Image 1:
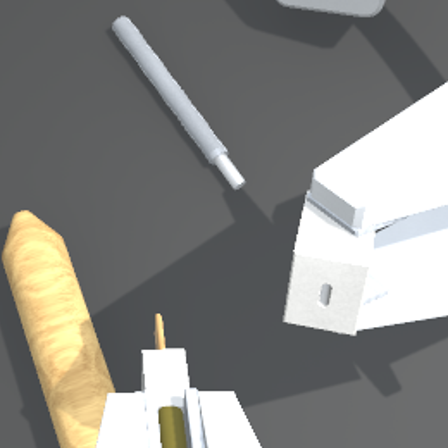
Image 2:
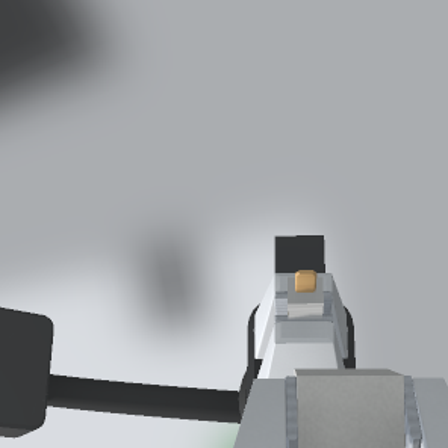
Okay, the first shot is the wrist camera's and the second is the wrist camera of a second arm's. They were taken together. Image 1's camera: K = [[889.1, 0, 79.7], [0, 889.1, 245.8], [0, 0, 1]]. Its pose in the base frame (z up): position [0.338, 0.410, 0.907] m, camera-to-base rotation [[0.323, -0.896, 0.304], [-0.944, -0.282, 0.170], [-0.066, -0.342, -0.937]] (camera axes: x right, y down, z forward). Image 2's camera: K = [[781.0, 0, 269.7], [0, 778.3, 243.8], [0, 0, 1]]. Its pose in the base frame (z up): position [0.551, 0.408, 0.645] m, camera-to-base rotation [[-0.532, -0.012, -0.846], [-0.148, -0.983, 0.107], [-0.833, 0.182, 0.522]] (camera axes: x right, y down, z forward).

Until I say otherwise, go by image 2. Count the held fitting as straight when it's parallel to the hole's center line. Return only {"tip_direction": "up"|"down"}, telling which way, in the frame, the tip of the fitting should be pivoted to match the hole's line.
{"tip_direction": "down"}
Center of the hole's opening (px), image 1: (325, 295)
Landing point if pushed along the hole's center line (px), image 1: (185, 247)
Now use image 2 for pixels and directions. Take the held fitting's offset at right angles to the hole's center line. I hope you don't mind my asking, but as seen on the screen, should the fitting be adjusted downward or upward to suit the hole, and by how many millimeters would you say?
Downward, 30.2 mm
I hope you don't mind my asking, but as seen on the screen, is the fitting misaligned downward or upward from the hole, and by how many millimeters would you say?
Upward, 30.2 mm
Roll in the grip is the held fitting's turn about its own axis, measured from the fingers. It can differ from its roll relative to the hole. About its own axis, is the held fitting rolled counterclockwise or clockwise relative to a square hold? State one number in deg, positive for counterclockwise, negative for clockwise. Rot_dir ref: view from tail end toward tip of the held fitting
0.0
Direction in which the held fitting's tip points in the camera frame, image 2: [-0.03, -0.41, -0.91]
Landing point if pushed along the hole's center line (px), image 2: (309, 263)
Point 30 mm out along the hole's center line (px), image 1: (308, 396)
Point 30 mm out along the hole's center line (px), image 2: (331, 393)
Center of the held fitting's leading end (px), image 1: (157, 320)
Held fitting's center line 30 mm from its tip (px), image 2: (304, 311)
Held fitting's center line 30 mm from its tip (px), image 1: (170, 442)
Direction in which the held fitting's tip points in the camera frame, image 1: [0.00, -0.62, 0.79]
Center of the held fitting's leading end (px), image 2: (306, 271)
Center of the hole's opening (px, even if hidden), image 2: (340, 405)
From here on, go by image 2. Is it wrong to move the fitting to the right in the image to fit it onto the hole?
No
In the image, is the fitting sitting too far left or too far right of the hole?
Left
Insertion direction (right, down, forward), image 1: [0.31, -0.58, 0.75]
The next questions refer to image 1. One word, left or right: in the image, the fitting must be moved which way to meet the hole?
right
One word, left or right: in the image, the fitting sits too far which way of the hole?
left
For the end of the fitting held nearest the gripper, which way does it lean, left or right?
right
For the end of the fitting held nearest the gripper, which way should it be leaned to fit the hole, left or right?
left
